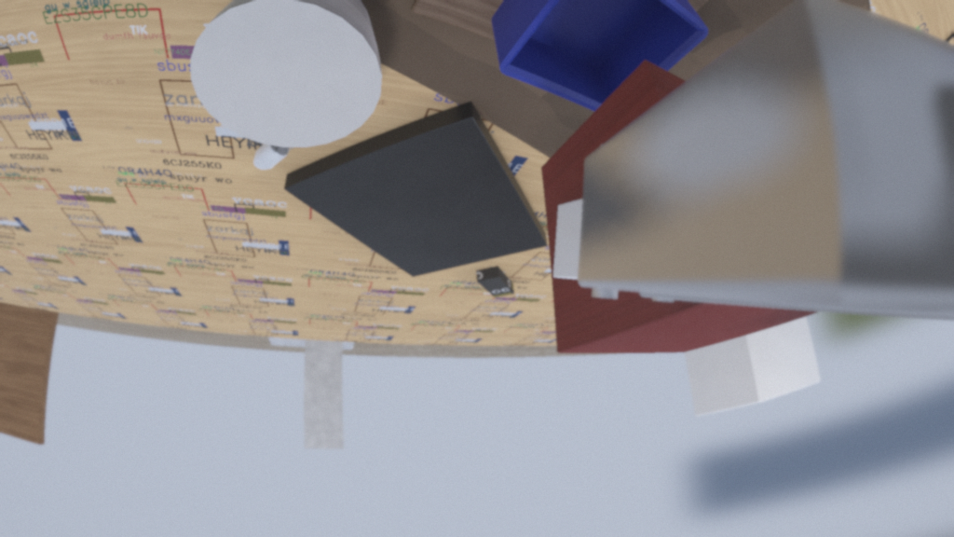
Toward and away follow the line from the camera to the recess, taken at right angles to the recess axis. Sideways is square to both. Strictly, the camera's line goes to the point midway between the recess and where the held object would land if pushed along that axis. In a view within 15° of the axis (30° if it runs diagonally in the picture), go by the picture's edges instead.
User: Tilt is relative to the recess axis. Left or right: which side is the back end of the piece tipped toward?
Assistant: Left

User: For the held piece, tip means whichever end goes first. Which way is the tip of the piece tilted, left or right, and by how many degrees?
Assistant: Right, 4 degrees

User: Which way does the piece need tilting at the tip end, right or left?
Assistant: Left

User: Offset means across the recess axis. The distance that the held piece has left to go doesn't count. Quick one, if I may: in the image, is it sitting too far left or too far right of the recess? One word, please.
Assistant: right

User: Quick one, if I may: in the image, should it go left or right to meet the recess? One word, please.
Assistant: left

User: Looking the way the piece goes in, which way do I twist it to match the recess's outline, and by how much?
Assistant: Clockwise, 6°

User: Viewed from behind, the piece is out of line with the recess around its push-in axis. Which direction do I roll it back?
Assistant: Clockwise

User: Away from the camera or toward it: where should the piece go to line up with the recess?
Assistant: Toward it

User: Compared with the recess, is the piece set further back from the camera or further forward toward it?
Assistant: Further back
